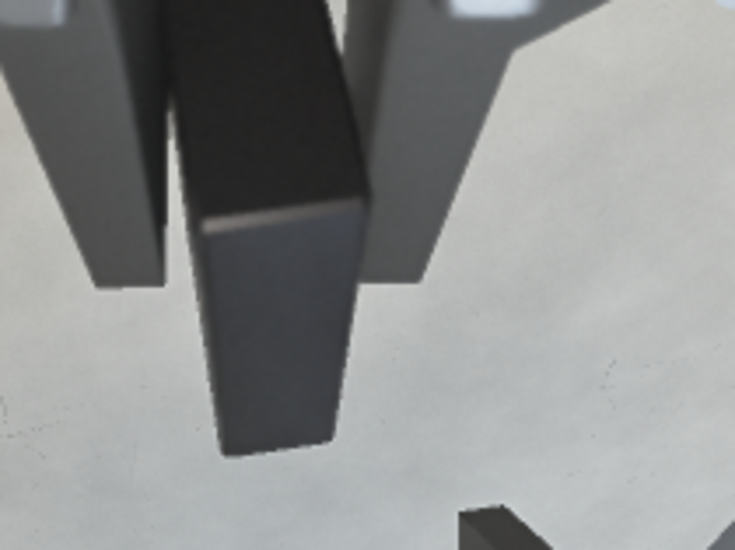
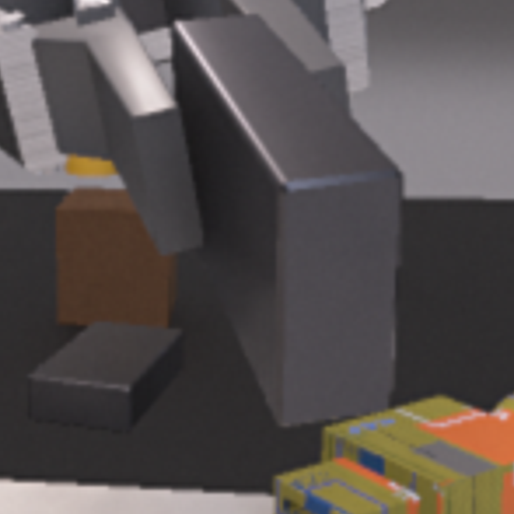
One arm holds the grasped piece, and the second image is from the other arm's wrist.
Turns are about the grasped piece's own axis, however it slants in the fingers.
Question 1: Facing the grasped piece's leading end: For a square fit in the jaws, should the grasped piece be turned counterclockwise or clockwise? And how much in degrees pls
8° counterclockwise
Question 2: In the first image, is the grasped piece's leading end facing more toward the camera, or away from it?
Away
